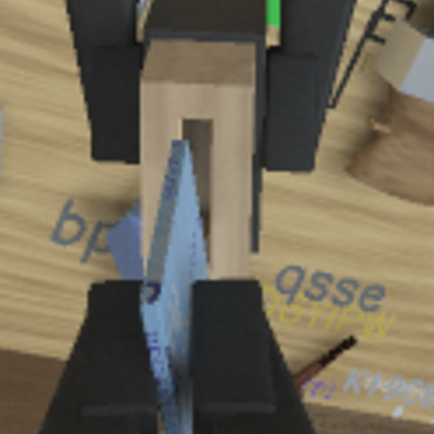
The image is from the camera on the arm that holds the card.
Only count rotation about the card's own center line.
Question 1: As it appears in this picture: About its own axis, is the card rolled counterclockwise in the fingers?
Yes
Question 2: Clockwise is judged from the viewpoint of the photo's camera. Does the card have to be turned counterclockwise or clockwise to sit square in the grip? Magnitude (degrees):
8 degrees clockwise
